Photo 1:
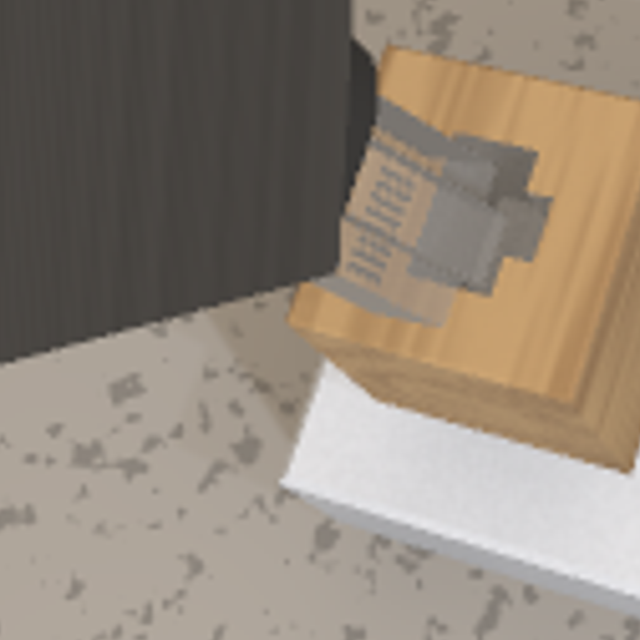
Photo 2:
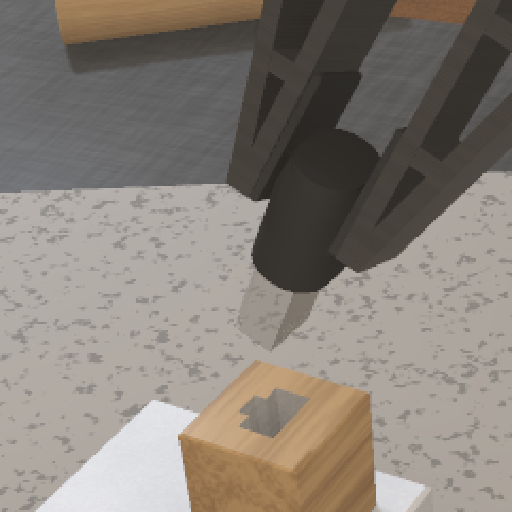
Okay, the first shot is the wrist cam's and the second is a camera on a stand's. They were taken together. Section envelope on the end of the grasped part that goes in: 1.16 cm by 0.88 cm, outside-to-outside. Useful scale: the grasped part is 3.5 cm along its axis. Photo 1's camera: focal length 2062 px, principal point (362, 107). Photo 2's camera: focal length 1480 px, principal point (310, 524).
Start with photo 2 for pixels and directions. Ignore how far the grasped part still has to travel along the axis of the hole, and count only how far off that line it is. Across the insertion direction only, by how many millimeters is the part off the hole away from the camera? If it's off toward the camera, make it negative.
+6.5 mm

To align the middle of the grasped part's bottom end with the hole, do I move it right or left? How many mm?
1.2 mm left

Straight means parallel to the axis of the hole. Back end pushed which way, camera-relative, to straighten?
Away from the camera.

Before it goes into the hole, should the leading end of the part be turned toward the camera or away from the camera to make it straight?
toward

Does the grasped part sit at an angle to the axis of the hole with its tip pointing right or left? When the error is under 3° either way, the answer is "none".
left

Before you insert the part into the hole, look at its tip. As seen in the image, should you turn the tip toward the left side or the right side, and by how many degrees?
The right side, 20 degrees
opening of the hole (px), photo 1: (472, 213)
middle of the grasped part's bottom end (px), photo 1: (436, 241)
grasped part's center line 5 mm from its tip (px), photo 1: (390, 216)
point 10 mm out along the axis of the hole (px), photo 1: (438, 167)
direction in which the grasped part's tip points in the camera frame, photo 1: [0.63, 0.38, 0.67]
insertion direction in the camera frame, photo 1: [0.29, 0.37, 0.88]
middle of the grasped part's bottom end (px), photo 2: (272, 325)
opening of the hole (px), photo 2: (274, 412)
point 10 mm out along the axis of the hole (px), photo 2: (269, 363)
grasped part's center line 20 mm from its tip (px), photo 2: (308, 235)
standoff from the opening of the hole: 13.0 mm
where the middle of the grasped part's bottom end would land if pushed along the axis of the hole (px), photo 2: (279, 388)
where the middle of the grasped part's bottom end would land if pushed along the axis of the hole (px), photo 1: (482, 296)
